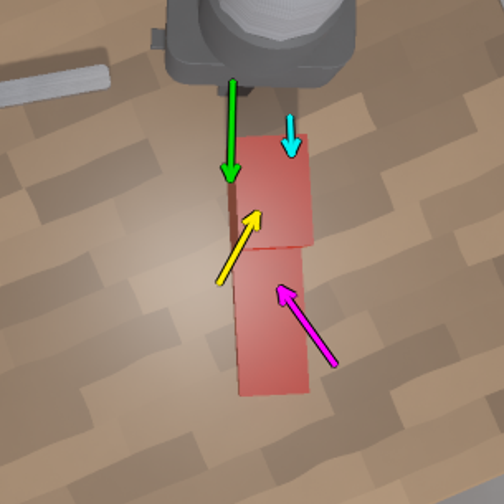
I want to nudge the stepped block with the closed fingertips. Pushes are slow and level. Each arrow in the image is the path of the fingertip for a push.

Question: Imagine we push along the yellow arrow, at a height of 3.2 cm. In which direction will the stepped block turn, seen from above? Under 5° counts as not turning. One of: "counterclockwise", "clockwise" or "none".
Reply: clockwise
